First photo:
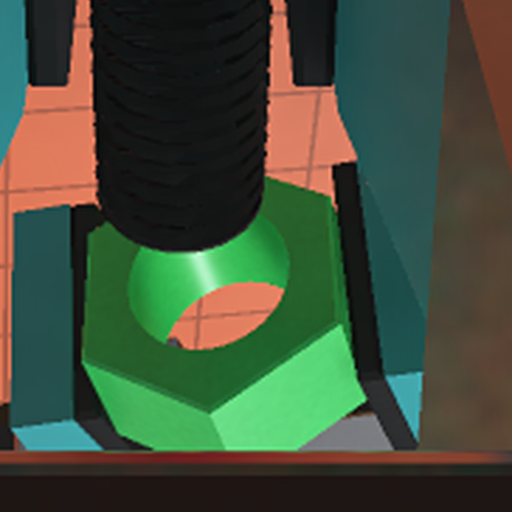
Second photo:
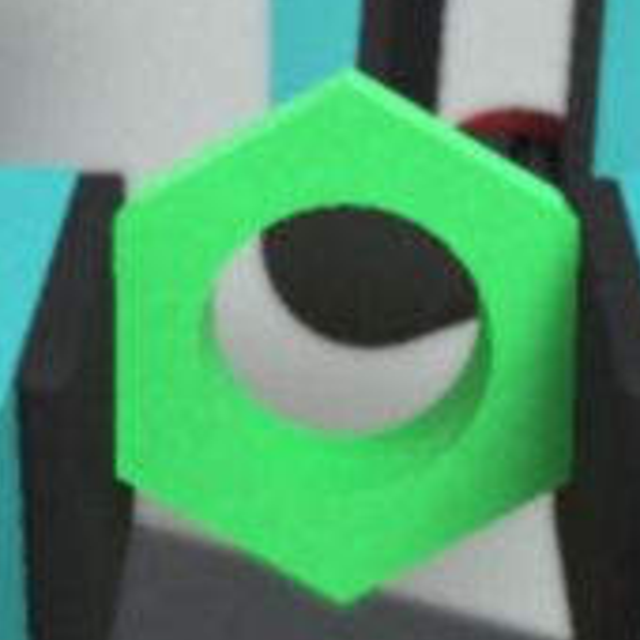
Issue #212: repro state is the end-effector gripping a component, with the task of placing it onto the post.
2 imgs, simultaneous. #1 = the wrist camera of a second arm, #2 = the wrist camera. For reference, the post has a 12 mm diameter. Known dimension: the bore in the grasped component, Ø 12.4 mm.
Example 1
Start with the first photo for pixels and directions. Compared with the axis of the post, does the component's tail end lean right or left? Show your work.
Leading end at (208, 274)
10 mm back along its center line: (239, 349)
If it were straight, that would be at (207, 363)
The difference has a component of 32.2 px right
At about 12.87 px/mm, that's 32.2 / 12.87 = 2.5 mm
Its tail end leans asin(2.5 / 10) = 14° that way, so its leading end points left
Answer: Right
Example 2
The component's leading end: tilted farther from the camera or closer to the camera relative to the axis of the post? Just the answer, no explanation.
Closer
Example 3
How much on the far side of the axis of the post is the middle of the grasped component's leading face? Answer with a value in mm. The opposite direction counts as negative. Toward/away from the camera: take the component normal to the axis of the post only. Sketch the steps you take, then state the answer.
The first photo: leading end at (208, 274), post at (180, 192)
The second photo: leading end at (346, 305), post at (364, 238)
Let g be the gap along the axis, d the offset away from the first photo's camera, and s the offset to the right in the first photo
s ≈ 2.0 mm
In the first photo it looks 5.9 mm out along the axis: 0.69 g - 0.72 d + 0.01 s = 5.9
In the second photo it looks 2.9 mm across the axis (down is positive): 0.98 d + 0.2 s = 2.9
Solving: g = 11.2 mm, d = 2.6 mm
Answer: 2.6
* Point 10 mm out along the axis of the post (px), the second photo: (313, 247)
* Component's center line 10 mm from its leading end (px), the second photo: (345, 348)
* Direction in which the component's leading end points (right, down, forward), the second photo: [-0.01, -0.16, 0.99]
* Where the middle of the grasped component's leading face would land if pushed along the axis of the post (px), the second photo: (400, 291)
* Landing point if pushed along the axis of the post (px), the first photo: (209, 165)
